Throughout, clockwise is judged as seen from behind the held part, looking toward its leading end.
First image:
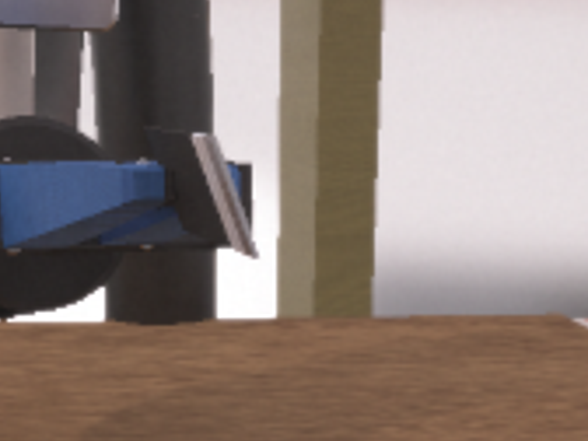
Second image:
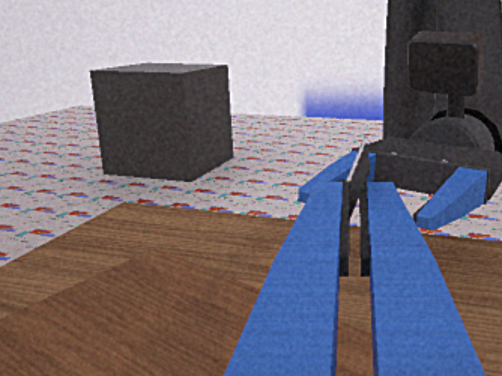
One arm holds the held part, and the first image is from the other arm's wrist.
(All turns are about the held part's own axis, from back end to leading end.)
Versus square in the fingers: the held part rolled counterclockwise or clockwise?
clockwise
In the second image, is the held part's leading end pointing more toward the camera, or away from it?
away
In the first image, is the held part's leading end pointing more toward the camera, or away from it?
toward
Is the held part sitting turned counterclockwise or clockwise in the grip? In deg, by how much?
clockwise, 21°
